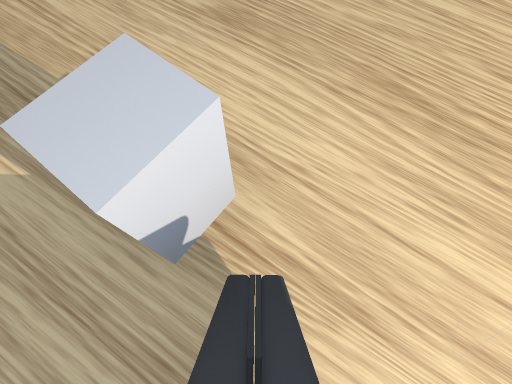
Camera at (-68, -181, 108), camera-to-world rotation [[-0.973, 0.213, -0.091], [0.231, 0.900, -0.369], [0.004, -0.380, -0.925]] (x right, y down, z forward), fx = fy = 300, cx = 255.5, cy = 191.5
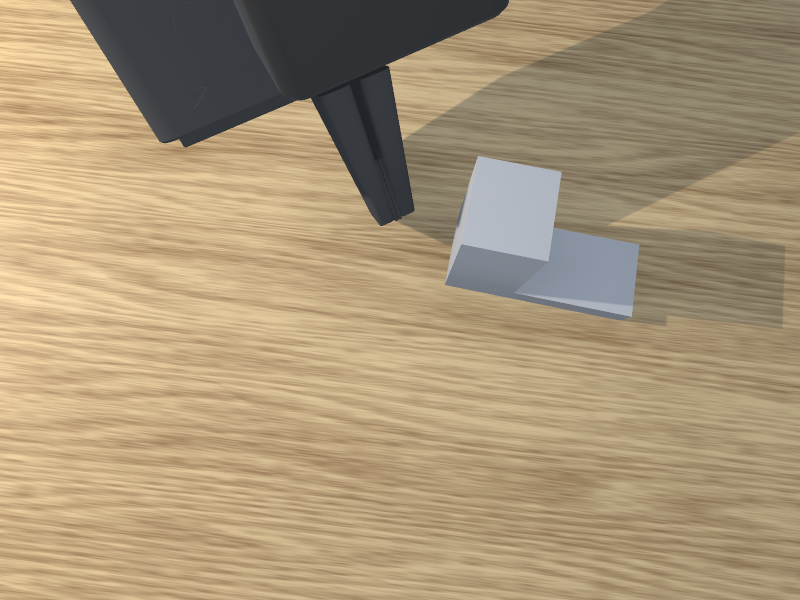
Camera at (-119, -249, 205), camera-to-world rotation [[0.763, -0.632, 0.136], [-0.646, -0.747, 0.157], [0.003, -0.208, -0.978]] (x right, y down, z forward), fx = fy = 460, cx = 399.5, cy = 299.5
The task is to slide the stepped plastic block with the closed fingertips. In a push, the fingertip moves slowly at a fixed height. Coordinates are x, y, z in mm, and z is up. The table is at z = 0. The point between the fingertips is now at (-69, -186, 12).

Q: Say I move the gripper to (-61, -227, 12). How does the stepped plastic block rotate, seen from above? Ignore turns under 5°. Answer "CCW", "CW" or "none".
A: CCW

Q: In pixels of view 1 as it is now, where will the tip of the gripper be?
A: (205, 183)

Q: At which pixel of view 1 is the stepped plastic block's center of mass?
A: (139, 163)

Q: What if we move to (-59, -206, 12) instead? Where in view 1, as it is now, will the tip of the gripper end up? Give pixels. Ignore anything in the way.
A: (209, 240)
